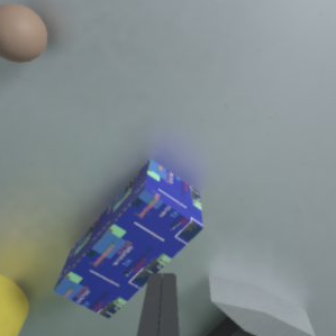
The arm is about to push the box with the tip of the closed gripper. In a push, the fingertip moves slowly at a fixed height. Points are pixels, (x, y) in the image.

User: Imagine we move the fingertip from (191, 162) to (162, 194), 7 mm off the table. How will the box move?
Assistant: It slides along with almost no turn.
